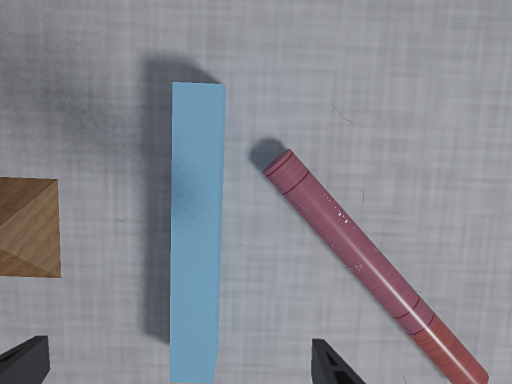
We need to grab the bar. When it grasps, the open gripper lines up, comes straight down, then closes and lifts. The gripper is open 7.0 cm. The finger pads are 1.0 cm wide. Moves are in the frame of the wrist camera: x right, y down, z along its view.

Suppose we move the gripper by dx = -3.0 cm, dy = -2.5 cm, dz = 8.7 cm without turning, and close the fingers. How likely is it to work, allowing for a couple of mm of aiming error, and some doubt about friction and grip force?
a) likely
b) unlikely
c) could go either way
c

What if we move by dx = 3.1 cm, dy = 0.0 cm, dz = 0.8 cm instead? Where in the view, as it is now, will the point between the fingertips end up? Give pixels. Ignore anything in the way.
(293, 344)

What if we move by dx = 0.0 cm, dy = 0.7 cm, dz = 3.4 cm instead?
(196, 342)

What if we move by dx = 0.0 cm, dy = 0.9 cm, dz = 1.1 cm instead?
(186, 371)

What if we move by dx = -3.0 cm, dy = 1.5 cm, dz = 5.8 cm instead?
(126, 342)

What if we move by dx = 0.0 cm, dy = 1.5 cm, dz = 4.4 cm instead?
(199, 355)
